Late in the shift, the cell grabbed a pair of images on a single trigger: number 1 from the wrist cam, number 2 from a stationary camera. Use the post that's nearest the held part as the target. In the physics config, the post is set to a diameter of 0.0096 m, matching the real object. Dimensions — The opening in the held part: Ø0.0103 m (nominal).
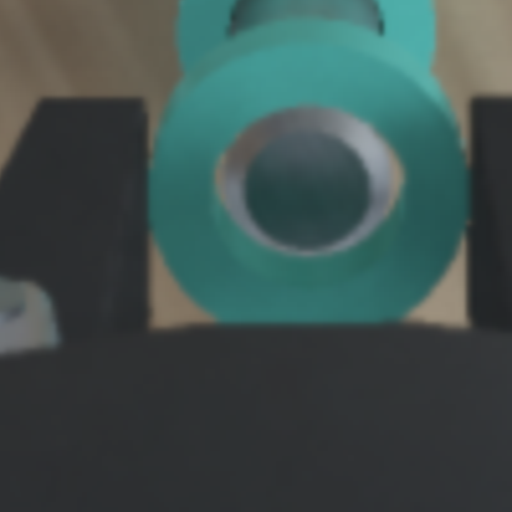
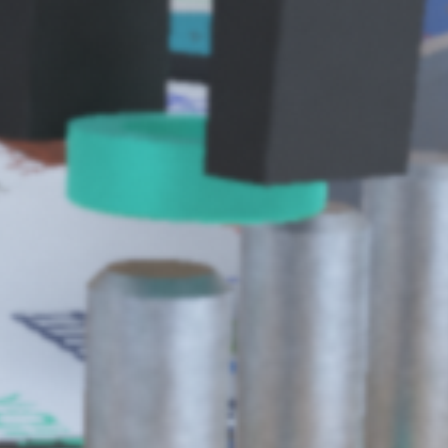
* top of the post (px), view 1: (307, 190)
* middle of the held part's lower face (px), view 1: (308, 167)
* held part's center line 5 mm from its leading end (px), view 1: (308, 197)
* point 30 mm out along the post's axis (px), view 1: (309, 423)
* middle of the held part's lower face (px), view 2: (194, 204)
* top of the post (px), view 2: (159, 268)
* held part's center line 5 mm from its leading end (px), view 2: (198, 129)
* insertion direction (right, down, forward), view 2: [-0.02, 0.98, 0.17]
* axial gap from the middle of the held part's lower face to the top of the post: 4 mm
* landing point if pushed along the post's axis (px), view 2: (193, 264)
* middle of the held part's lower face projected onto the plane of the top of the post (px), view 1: (308, 142)
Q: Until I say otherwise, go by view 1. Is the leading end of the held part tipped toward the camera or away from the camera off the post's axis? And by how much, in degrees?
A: away, 1°
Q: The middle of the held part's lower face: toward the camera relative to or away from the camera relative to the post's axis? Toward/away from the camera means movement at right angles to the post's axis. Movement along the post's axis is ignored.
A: toward
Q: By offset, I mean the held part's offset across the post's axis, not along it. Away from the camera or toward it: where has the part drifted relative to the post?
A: Toward it
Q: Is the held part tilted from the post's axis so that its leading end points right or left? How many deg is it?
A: 0°
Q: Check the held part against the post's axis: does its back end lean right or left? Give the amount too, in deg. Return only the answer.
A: 0°
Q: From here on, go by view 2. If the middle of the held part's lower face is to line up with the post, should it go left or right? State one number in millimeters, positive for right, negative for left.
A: -2
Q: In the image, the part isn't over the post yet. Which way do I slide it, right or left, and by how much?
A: Left, 2 mm
